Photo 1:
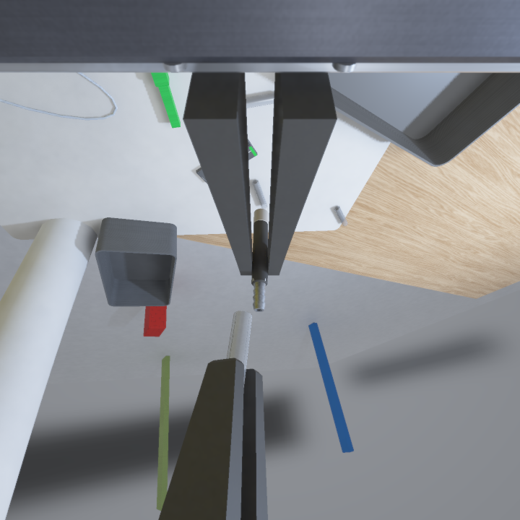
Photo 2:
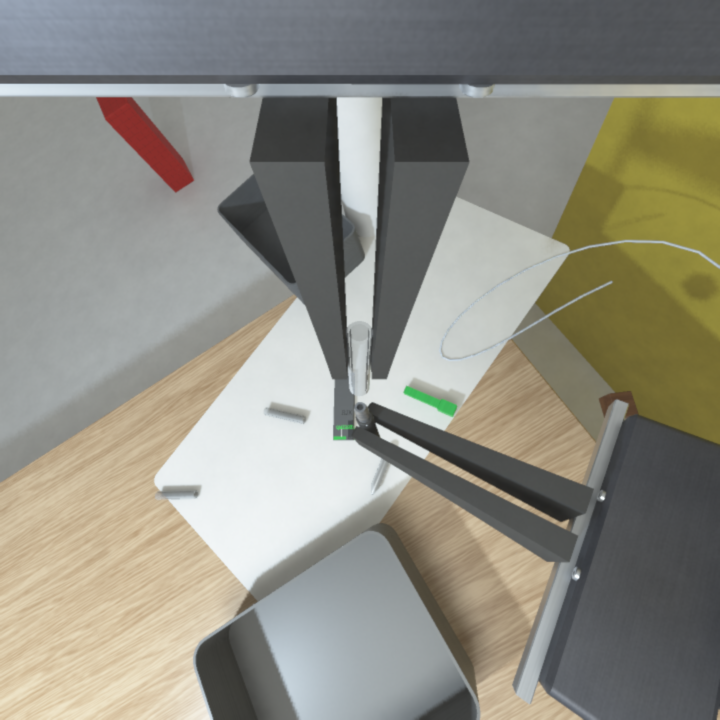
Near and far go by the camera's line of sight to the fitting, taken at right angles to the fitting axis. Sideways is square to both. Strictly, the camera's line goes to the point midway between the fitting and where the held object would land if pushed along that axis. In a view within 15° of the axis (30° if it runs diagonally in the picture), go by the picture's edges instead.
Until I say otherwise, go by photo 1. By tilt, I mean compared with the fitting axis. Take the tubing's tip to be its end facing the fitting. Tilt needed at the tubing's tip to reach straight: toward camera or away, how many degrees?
Toward, 7°
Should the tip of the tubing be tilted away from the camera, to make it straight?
No
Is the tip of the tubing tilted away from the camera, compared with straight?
Yes
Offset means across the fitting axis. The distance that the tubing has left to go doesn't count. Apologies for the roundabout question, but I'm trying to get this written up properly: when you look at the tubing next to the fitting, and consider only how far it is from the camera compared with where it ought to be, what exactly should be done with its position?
Move it closer to the camera
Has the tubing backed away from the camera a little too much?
Yes
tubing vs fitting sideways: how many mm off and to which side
8.7 mm, left
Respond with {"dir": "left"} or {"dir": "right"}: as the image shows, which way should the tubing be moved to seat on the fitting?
{"dir": "right"}
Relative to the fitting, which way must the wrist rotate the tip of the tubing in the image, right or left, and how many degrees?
Left, 4 degrees
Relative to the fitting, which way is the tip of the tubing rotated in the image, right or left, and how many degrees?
Right, 4 degrees
